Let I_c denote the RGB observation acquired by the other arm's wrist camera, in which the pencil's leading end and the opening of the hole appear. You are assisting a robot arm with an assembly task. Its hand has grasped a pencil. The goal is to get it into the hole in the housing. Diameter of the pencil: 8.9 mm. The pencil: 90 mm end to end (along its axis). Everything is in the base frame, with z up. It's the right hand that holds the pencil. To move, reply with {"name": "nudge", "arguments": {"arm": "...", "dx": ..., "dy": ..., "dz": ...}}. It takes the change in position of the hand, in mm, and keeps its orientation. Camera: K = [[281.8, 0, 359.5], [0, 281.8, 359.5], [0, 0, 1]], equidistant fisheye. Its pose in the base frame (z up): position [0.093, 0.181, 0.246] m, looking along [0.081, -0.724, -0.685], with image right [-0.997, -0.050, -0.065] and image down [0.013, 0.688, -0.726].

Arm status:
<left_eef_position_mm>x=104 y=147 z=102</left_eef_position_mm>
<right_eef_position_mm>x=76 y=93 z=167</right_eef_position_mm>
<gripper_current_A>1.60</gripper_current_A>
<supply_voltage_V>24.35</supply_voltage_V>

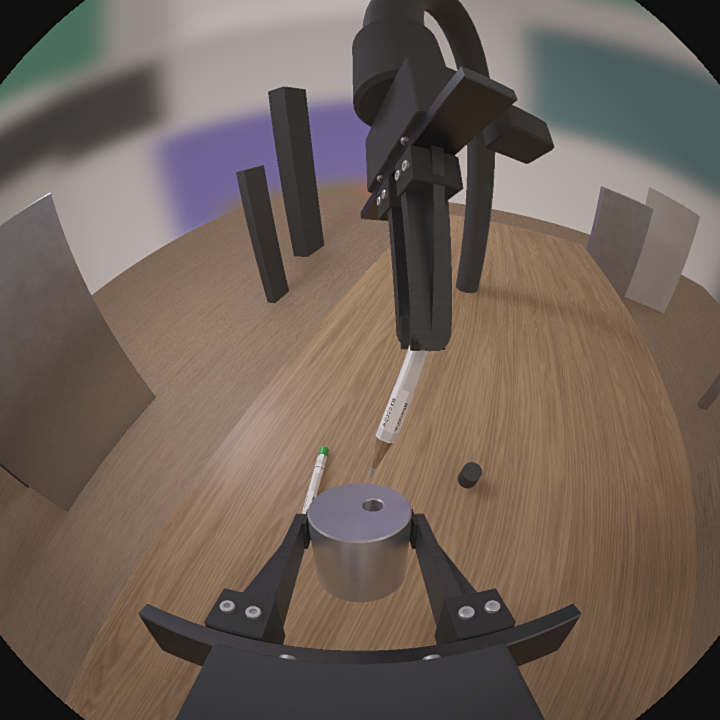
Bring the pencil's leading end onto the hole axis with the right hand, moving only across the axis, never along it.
{"name": "nudge", "arguments": {"arm": "right", "dx": -1, "dy": 0, "dz": 0}}

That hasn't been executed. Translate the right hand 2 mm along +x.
{"name": "nudge", "arguments": {"arm": "right", "dx": 2, "dy": 0, "dz": 0}}
